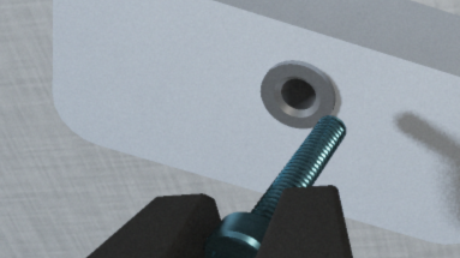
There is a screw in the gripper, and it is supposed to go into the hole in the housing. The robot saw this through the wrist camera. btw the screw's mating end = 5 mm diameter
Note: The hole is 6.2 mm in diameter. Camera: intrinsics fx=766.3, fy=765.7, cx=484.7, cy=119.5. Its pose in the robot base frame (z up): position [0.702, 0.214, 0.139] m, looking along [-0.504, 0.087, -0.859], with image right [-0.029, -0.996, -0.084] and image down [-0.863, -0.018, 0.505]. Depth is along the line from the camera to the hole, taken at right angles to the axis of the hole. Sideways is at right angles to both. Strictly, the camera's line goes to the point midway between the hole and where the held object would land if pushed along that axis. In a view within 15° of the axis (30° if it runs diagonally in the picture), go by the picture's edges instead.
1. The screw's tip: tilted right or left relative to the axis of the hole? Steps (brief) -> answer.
Tip at (332, 127)
30 mm back along its center line: (247, 248)
If it were straight, that would be at (272, 249)
The difference has a component of 22.0 px left
At about 8.02 px/mm, that's 22.0 / 8.02 = 2.7 mm
Its tail end leans asin(2.7 / 30) = 5° that way, so its tip points right
Answer: right
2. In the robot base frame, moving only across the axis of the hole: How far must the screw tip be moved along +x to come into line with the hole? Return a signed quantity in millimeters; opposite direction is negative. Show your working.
Move right ≈ -7.5 mm, along [-0.54, -0.84, 0.00]
Move farther from the camera ≈ 5.4 mm, along [-0.84, 0.54, 0.00]
x: -7.5 × -0.54 + 5.4 × -0.84 = -0.5 mm
Answer: -0.5
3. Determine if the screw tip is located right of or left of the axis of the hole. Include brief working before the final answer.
Tip at (332, 127), hole at (296, 97)
Gap along the axis ≈ 10.8 mm
Pushed straight in, it lands at (348, 95)
Its miss has a component of 44.5 px right
Scale that way ≈ 5.9 px/mm
Offset = 44.5 / 5.9 = 7.5 mm
Answer: right
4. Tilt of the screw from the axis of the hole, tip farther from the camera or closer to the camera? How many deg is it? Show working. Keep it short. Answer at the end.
If it were straight, the screw would be seen about 35° from end-on
It's seen about 38° from end-on
Its tail end leans 38 - 35 = 3° farther from the camera, so its tip points closer to the camera
Answer: 3° closer
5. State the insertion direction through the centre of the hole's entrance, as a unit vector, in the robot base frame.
[0.00, 0.00, -1.00]
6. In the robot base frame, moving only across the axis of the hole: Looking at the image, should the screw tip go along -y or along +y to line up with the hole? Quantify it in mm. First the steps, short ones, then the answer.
Move right ≈ -7.5 mm, along [-0.54, -0.84, 0.00]
Move farther from the camera ≈ 5.4 mm, along [-0.84, 0.54, 0.00]
y: -7.5 × -0.84 + 5.4 × 0.54 = 9.2 mm
Answer: 9.2 mm +y
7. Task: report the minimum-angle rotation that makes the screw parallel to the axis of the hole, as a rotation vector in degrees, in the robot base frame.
[6, 0, 0]
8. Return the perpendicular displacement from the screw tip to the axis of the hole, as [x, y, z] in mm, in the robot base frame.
[-0.5, 9.3, 0.0]
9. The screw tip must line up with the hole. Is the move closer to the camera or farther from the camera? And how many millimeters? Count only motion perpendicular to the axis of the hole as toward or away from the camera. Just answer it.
5.4 mm farther
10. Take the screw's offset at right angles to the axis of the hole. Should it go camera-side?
No.
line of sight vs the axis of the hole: 34°
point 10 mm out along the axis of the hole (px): (278, 126)
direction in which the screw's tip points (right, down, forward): [0.19, -0.50, 0.84]
